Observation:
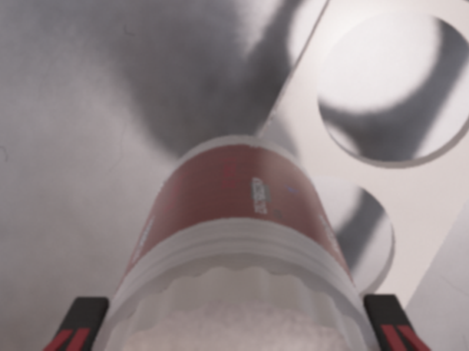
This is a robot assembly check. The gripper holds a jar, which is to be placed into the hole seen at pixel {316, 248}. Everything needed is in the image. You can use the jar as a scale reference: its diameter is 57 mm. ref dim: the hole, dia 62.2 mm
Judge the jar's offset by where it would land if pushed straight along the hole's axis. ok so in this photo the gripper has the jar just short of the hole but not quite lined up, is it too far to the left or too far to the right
too far to the left

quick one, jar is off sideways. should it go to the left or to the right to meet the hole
to the right

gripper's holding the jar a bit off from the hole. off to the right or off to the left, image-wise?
to the left

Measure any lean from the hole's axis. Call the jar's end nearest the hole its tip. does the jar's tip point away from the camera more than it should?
yes

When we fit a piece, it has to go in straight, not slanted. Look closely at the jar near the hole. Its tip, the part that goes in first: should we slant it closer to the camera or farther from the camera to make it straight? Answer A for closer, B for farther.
A

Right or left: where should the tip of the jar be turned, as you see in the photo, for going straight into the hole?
right

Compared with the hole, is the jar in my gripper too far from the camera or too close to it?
It's too close to the camera.
